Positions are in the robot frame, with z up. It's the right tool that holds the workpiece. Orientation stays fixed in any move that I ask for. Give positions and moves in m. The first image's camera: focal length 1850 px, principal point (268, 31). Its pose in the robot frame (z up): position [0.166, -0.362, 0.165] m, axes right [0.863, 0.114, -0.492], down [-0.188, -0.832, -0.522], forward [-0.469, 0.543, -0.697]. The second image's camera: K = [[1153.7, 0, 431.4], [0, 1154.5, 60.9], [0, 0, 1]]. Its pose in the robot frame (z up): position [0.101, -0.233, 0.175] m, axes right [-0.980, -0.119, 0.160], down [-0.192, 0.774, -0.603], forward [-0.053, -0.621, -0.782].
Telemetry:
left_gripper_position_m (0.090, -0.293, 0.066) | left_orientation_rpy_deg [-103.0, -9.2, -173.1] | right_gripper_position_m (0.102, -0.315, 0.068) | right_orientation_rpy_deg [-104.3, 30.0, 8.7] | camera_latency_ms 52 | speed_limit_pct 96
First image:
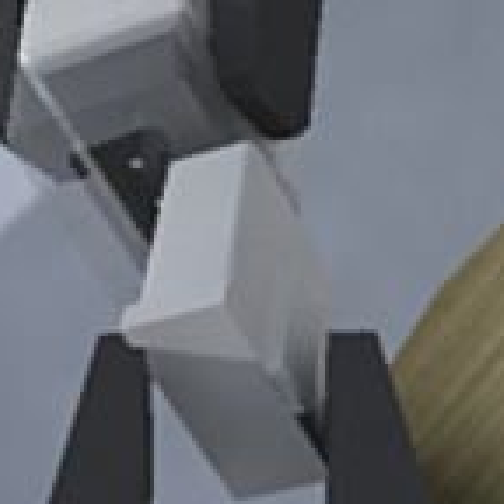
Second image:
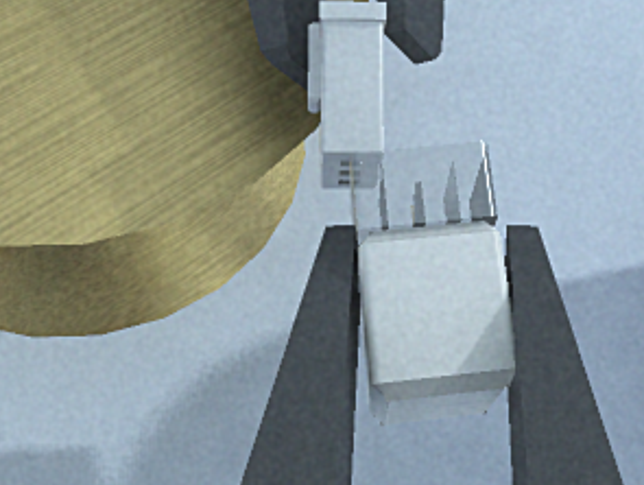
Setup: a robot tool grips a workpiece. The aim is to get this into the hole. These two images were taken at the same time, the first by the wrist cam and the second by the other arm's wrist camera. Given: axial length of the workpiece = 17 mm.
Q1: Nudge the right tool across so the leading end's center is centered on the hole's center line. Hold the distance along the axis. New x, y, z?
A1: (0.096, -0.316, 0.071)
